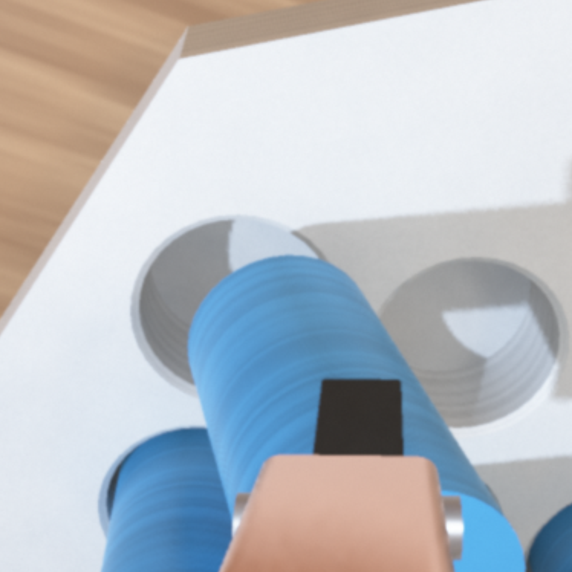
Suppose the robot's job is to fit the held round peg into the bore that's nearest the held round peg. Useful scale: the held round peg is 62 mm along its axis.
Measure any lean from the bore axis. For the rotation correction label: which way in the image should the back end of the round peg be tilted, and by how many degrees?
Left, 11°
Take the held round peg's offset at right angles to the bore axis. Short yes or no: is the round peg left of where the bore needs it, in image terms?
No
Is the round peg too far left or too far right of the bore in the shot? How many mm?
Right, 7 mm
